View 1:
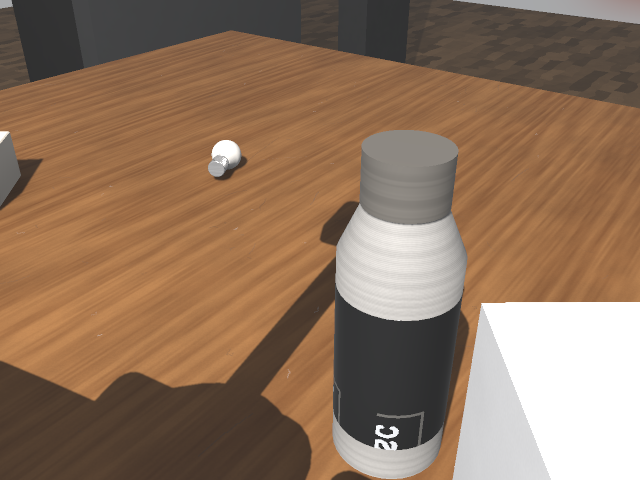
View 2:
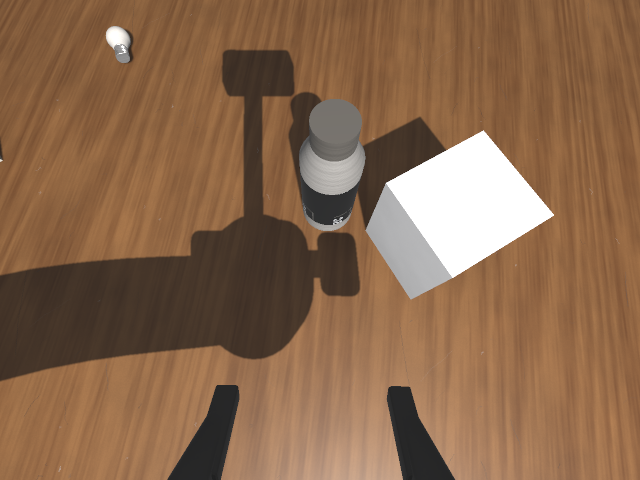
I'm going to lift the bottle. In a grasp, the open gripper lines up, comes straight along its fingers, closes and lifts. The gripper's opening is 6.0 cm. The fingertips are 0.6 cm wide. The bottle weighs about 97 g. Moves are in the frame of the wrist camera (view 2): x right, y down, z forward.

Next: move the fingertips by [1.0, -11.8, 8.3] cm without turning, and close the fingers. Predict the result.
It's held firmly, and lifts cleanly.
